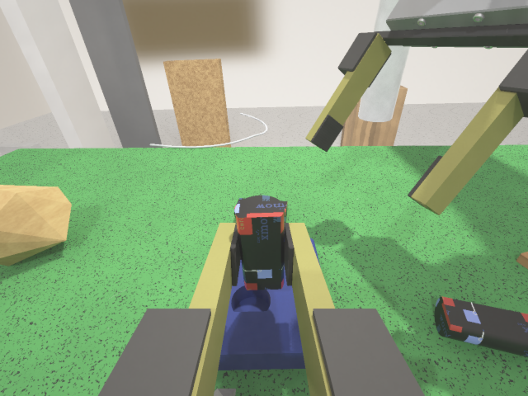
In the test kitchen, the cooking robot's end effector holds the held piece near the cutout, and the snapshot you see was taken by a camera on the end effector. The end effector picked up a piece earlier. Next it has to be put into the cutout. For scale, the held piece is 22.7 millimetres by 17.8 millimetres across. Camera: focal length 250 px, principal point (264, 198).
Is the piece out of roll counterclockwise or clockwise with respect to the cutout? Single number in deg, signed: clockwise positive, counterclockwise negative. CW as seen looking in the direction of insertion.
0
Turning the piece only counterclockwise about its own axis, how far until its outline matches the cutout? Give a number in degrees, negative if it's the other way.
0
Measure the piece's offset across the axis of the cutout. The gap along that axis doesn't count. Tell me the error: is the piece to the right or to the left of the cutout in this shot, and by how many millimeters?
To the right, 9 millimeters
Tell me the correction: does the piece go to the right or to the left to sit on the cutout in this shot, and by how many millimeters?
To the left, 9 millimeters
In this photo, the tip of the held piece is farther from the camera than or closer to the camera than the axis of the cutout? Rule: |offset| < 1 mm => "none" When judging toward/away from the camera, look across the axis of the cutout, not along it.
closer
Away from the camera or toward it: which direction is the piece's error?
Toward the camera.
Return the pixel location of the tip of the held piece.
(264, 280)
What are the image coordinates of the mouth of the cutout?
(250, 300)
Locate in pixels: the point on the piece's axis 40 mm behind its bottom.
(260, 224)
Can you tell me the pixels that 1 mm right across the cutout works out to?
1.6
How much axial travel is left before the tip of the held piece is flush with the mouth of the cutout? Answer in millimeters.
23 mm
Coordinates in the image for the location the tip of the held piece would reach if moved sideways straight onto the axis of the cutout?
(248, 275)
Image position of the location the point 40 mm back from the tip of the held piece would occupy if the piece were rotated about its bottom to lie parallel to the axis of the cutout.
(260, 224)
